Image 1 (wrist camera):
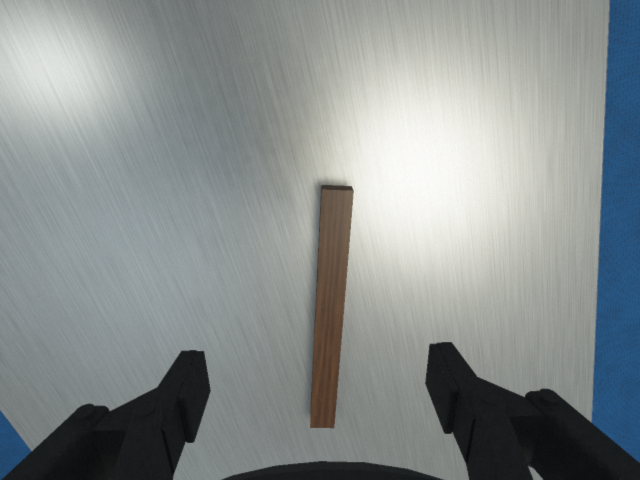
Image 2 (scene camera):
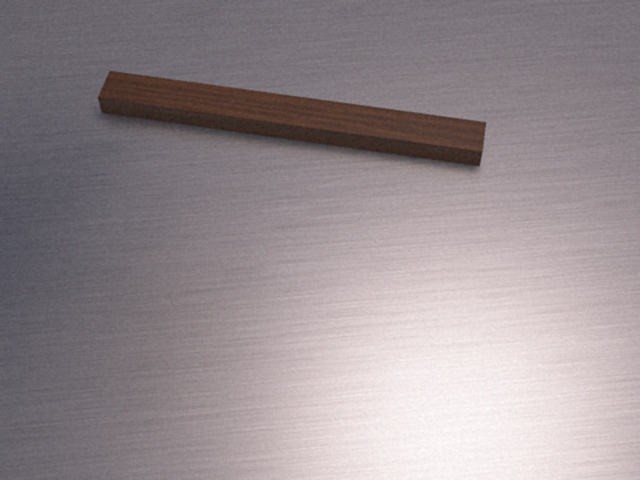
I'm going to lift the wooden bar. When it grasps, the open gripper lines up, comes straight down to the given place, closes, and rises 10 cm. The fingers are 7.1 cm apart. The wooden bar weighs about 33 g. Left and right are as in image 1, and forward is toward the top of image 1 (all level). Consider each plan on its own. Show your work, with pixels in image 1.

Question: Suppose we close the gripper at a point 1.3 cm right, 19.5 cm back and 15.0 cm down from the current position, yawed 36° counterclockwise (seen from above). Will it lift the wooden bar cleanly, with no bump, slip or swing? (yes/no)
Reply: Open fingertips: [298, 443] and [363, 406]
Their height above the table: 0.6 cm
Way in: clear.
The fingers overlap it by 0.6 cm from their tips.
They meet a corner or a slope.
That's too steep for friction to hold.
Answer: no

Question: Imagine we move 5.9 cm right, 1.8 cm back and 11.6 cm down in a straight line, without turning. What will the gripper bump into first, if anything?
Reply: Path of the gripper's tip: [317, 367] to [408, 260]
Height above the table: 15.6 cm to 4.1 cm
Nothing is in the way.
Answer: Nothing

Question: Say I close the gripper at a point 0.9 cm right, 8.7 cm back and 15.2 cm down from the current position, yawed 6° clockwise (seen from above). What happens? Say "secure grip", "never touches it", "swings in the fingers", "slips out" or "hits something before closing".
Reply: Open fingertips: [279, 318] and [370, 323]
Their height above the table: 0.5 cm
Way in: clear.
The fingers overlap it by 0.8 cm from their tips.
Width at the pads: 2.1 cm
Once gripped, the pads press on it head-on.
Weight: about 33 g
Center of mass: [328, 321], 0.1 cm horizontally from the middle of where it's gripped
The pads can hold that.
Answer: secure grip

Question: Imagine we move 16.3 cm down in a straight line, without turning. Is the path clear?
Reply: Path of the gripper's tip: [317, 367] to [313, 210]
Height above the table: 15.6 cm to -0.6 cm
After 15.7 cm, a finger hits the table at [367, 200].
Answer: No.

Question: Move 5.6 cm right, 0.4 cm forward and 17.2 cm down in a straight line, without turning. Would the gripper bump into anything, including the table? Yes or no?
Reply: Path of the gripper's tip: [317, 367] to [388, 201]
Height above the table: 15.6 cm to -1.5 cm
After 15.2 cm, a finger hits the wooden bar at [330, 226].
Answer: Yes

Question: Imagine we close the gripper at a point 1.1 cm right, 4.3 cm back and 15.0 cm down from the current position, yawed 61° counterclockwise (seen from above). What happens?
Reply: Open fingertips: [307, 309] and [353, 231]
Their height above the table: 0.7 cm
Way in: a finger hits the wooden bar at [350, 232].
Answer: A finger hits the wooden bar on the way in.
